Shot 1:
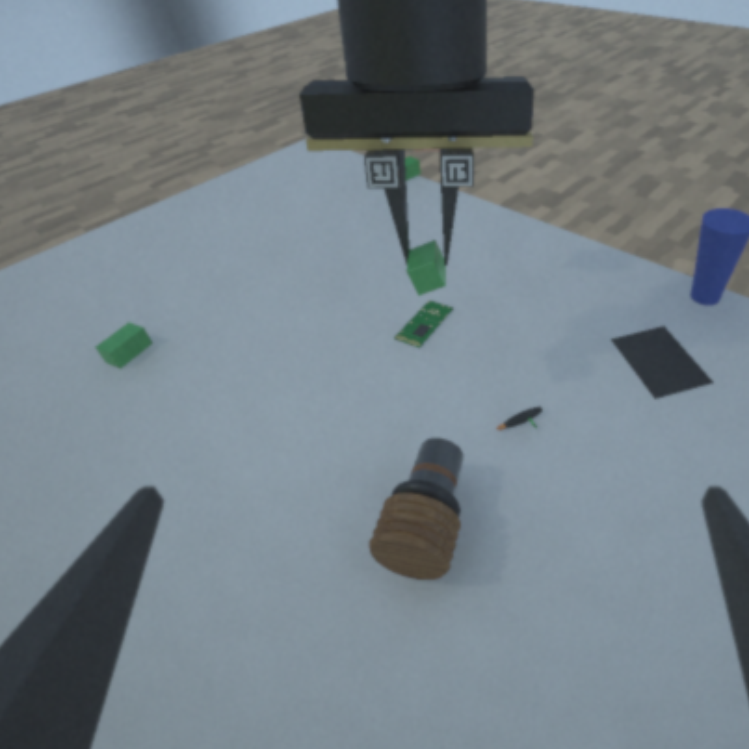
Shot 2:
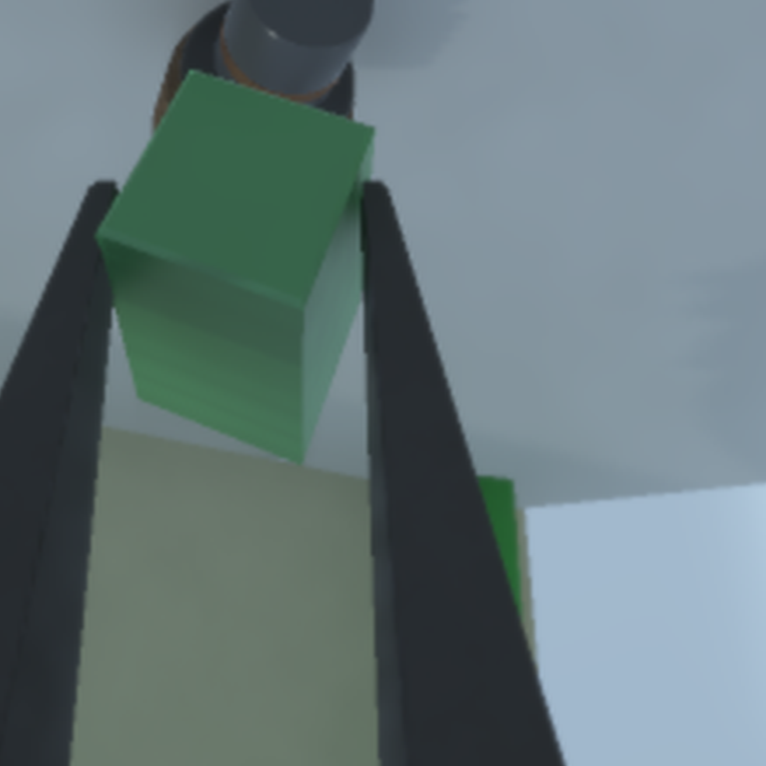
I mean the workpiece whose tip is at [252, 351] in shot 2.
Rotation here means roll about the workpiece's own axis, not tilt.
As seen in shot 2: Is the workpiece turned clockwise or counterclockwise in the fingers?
Clockwise
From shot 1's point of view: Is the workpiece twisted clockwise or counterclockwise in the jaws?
Counterclockwise
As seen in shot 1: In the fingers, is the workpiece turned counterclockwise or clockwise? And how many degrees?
Counterclockwise, 21.0°
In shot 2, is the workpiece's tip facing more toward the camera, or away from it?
Away
